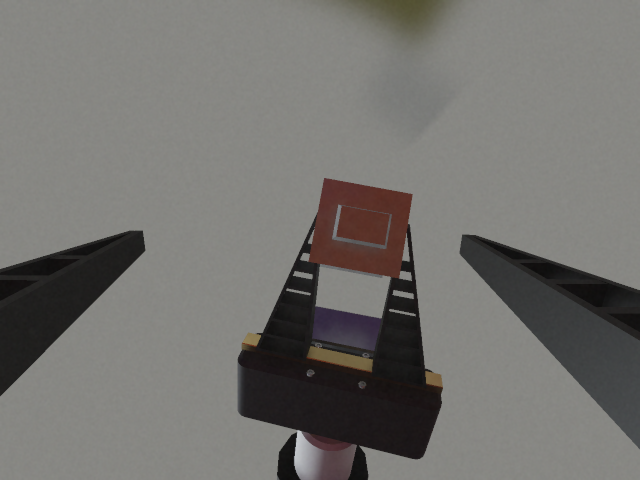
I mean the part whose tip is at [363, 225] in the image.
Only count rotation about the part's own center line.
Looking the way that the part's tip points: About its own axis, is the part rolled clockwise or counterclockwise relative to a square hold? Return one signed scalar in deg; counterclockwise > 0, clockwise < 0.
0
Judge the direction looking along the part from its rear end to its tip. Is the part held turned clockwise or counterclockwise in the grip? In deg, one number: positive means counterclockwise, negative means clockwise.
0
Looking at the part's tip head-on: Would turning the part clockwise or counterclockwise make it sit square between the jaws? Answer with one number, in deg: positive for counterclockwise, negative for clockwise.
0
